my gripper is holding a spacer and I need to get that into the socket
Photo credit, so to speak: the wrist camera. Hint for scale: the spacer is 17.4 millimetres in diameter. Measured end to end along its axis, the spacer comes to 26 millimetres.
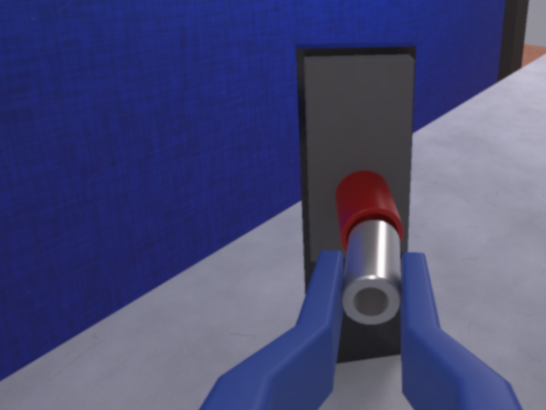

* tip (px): (373, 242)
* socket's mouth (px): (372, 236)
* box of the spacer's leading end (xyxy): [348, 220, 399, 263]
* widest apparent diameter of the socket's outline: 53 px
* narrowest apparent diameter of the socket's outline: 44 px
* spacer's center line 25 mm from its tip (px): (371, 298)
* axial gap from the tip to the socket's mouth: 3.2 mm
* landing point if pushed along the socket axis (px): (372, 236)
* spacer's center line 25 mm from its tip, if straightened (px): (386, 296)
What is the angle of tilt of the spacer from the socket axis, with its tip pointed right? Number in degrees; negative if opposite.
10
